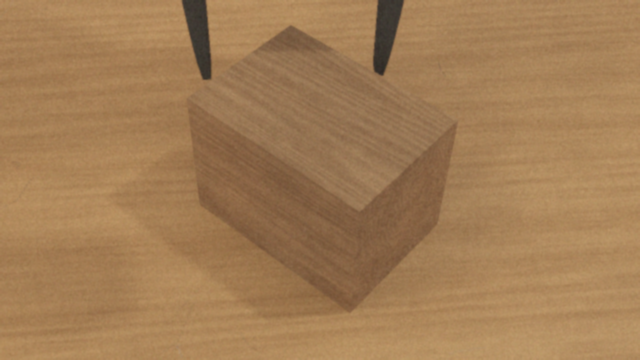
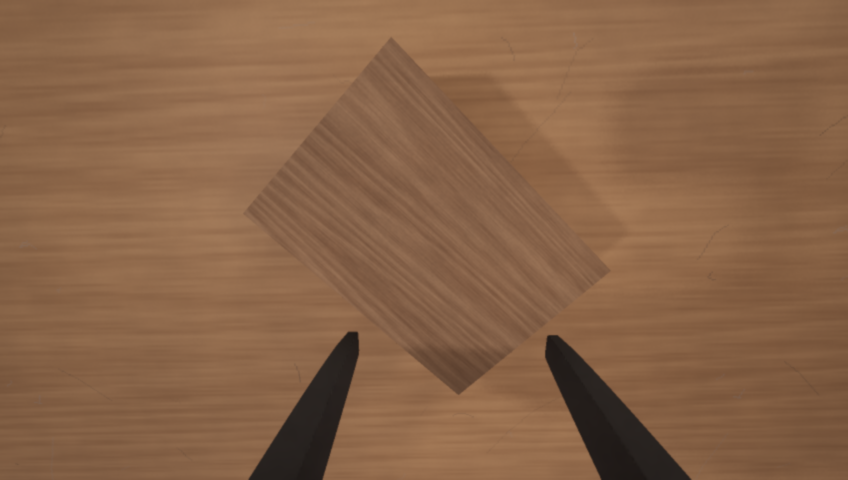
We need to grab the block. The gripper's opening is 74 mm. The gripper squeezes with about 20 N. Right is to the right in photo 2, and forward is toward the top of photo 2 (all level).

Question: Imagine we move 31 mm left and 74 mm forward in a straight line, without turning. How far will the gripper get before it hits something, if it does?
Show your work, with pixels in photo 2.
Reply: Path of the gripper's tip: (452, 343) to (365, 150)
Height above the table: 43 mm to 43 mm
After 21 mm, a finger hits the block at (553, 315).
Answer: About 21 mm
